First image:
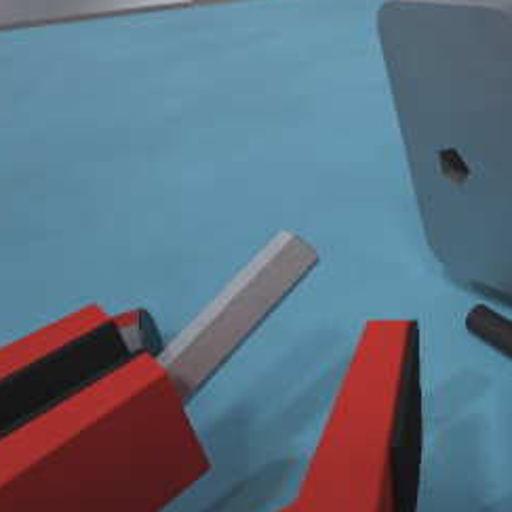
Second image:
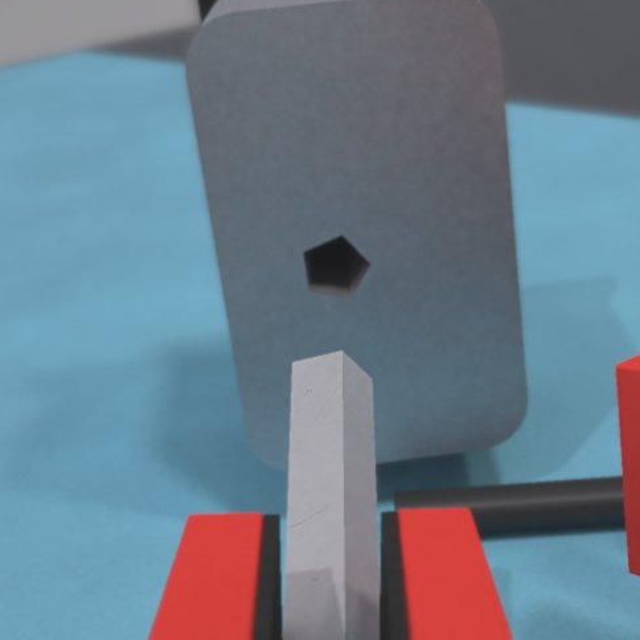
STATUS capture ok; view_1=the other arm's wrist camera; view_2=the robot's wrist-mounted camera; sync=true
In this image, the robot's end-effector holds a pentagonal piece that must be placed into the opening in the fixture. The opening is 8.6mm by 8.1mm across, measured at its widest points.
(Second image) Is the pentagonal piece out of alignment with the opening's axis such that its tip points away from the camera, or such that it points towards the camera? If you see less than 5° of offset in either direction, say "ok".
Towards
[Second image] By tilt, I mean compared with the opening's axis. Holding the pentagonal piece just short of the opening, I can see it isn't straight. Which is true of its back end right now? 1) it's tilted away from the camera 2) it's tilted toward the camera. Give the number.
1
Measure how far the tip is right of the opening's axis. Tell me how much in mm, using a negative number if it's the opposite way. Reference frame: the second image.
-0.8
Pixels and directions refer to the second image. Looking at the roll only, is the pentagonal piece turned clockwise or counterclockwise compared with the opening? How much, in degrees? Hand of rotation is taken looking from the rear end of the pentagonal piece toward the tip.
7° clockwise
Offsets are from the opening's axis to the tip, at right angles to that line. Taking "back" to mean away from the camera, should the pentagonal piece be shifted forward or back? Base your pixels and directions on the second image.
back
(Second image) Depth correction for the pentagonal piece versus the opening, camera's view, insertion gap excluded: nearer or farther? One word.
farther
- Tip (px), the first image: (304, 244)
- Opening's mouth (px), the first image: (453, 166)
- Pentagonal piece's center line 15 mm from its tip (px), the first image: (234, 317)
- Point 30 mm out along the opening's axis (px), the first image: (328, 241)
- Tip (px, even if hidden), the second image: (328, 376)
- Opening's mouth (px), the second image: (335, 268)
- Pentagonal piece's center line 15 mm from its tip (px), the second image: (328, 502)
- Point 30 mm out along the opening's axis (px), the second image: (336, 372)
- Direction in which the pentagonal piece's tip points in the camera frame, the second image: [-0.07, -0.66, 0.75]
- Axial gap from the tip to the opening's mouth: 33.9 mm
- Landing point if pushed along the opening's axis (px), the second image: (328, 257)
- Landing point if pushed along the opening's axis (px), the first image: (449, 159)
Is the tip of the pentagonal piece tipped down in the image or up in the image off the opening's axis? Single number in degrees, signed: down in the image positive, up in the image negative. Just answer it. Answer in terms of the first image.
-16
